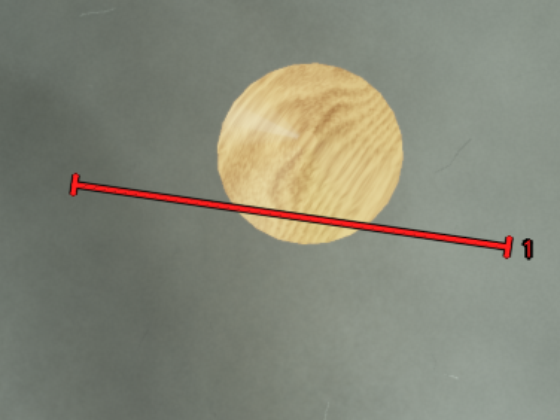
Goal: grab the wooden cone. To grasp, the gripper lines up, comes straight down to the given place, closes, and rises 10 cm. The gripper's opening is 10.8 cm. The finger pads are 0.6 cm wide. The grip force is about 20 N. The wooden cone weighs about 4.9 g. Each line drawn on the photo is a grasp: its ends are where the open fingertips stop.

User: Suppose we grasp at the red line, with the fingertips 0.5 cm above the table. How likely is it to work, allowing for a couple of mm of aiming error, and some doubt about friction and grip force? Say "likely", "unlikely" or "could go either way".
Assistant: unlikely
